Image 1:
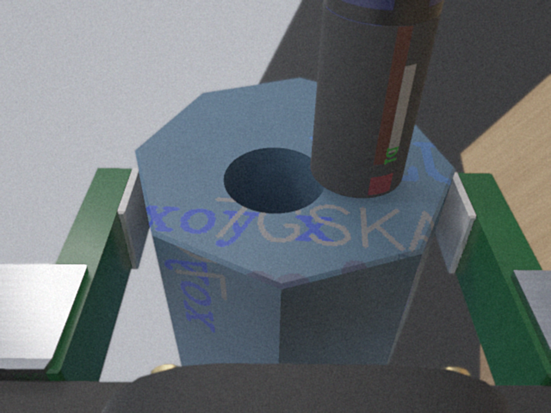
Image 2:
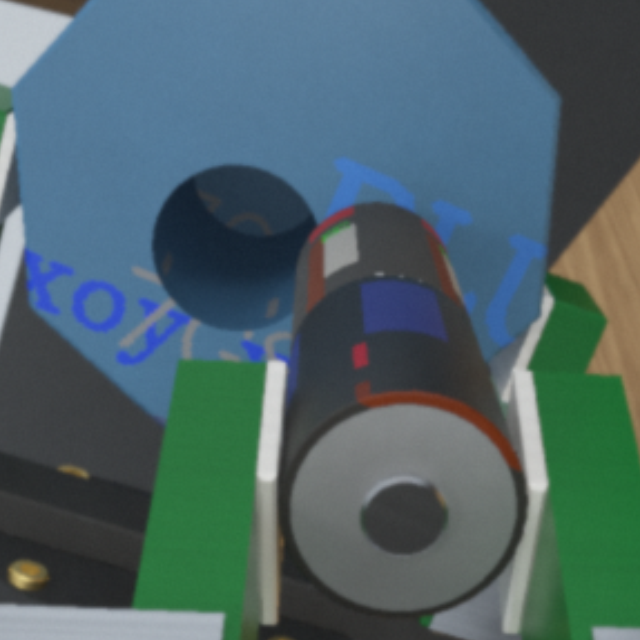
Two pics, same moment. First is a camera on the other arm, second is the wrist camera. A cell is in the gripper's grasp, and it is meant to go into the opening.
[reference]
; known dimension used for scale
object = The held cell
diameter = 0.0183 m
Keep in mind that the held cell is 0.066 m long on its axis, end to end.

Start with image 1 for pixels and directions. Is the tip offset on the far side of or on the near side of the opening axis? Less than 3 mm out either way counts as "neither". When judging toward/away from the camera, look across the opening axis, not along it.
far side
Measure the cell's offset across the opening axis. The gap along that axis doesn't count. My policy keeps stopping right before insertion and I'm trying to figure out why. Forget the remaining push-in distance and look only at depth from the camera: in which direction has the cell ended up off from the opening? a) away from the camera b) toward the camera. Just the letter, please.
a
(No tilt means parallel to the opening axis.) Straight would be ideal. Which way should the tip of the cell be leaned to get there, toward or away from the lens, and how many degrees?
Away from the lens, 2°
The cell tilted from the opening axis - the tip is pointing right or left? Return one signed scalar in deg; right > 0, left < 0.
0
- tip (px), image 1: [356, 170]
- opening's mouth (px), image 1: [274, 178]
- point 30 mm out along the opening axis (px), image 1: [276, 32]
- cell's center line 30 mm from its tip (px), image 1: [379, 21]
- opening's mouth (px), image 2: [236, 250]
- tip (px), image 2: [373, 278]
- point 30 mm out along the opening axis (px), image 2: [212, 336]
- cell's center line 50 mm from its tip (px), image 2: [393, 435]
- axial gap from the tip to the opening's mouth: 0 mm
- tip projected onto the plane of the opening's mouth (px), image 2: [373, 277]
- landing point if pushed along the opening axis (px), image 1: [355, 172]
